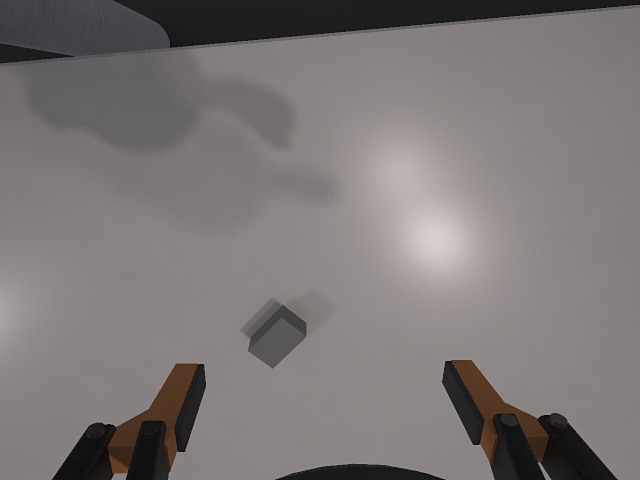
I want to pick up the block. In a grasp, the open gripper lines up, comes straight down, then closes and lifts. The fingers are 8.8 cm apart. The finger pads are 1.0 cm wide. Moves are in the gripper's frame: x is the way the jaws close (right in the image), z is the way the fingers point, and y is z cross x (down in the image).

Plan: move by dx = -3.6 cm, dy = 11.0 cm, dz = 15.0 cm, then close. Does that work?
No

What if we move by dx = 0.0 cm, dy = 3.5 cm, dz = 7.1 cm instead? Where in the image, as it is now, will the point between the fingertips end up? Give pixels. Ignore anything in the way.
(316, 342)

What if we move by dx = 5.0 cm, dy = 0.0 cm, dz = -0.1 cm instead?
(459, 373)
